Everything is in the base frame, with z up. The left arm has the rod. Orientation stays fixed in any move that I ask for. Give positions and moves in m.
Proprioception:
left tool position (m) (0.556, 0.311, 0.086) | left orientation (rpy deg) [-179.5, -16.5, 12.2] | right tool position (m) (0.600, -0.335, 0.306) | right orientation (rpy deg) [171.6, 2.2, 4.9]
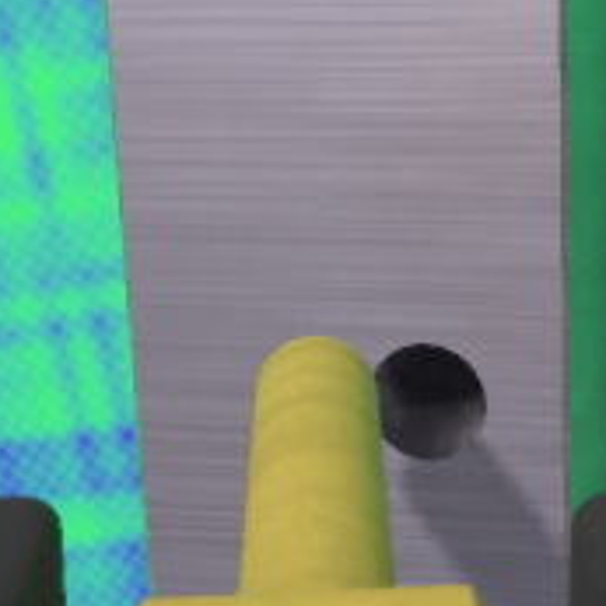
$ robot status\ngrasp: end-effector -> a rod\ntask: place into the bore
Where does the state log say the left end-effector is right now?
(0.556, 0.311, 0.086)

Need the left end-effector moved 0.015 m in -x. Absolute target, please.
(0.541, 0.311, 0.086)
